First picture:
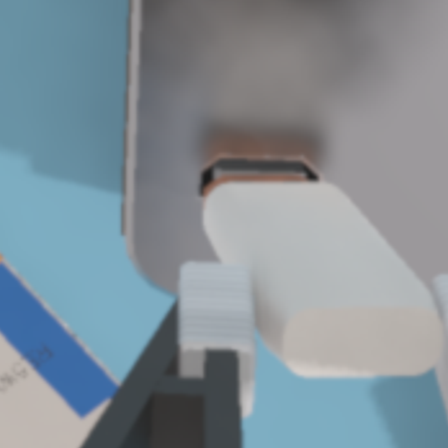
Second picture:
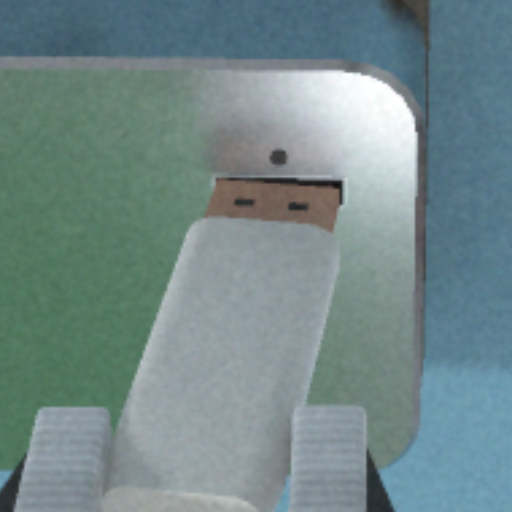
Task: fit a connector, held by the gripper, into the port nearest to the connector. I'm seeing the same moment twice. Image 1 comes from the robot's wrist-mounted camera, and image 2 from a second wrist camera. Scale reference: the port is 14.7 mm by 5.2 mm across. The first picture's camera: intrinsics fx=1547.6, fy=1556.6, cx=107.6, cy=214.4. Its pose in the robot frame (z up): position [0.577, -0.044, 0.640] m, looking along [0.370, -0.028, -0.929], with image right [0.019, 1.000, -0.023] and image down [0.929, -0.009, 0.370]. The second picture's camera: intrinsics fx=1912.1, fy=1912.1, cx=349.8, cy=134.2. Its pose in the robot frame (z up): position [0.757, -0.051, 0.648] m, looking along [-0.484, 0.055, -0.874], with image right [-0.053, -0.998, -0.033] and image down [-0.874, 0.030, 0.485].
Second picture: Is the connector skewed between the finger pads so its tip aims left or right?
right
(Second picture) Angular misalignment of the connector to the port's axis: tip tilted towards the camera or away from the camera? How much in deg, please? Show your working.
Tip at [278, 198]
30 mm back along its center line: [226, 371]
If it were straight, that would be at [259, 352]
The difference has a component of 25.3 px away from the camera
At about 8.07 px/mm, that's 25.3 / 8.07 = 3.1 mm
Its rear end leans asin(3.1 / 30) = 6° that way, so its tip points towards the camera
So: towards, 6 deg
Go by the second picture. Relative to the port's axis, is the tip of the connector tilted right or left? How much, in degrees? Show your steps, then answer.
Tip at [278, 198]
30 mm back along its center line: [226, 371]
If it were straight, that would be at [259, 352]
The difference has a component of 30.3 px left
At about 9.93 px/mm, that's 30.3 / 9.93 = 3.1 mm
Its rear end leans asin(3.1 / 30) = 6° that way, so its tip points right
So: right, 6 deg
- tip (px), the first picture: [260, 191]
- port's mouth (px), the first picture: [259, 178]
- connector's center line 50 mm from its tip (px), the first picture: [361, 339]
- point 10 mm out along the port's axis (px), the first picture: [265, 208]
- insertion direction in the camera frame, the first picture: [0.02, -0.37, 0.93]
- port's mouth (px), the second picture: [280, 197]
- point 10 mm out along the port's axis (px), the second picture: [274, 244]
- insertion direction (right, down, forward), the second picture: [0.03, -0.49, 0.87]
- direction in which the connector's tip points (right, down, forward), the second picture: [0.15, -0.56, 0.82]
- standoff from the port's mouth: 1.8 mm
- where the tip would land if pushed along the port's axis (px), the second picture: [280, 190]
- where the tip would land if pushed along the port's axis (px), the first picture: [259, 186]
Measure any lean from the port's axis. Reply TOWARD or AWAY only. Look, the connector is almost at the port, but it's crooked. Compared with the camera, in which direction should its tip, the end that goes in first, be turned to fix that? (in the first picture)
TOWARD
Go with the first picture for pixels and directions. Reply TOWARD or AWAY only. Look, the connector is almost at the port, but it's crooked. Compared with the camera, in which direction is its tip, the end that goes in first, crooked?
AWAY
